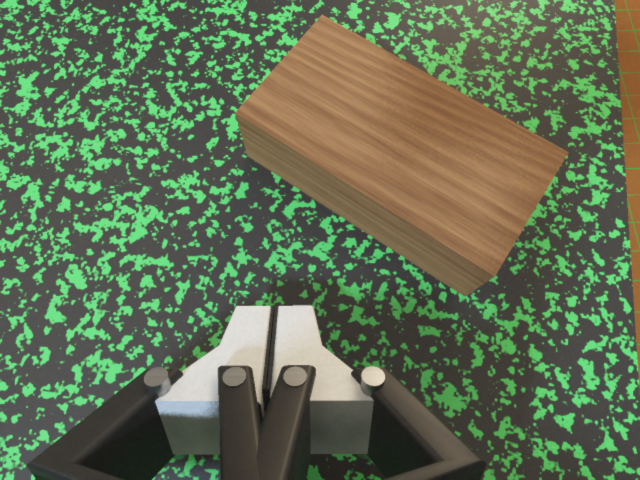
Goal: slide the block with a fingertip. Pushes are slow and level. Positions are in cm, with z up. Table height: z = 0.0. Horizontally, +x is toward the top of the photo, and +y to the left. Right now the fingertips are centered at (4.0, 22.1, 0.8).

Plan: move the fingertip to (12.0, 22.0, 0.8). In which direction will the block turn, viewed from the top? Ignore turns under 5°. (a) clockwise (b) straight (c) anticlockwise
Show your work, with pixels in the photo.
The push goes from (276, 333) to (288, 65).
In the photo, it goes mostly up.
The center of mass is at (392, 154). Projected to the push's height, it's at (391, 160).
The push's line passes left of the center of mass.
Pushing up, left of the center of mass, turns it clockwise.
Answer: a

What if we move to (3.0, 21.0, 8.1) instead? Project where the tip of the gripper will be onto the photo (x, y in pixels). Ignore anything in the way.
(325, 342)

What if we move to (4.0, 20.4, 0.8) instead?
(343, 333)
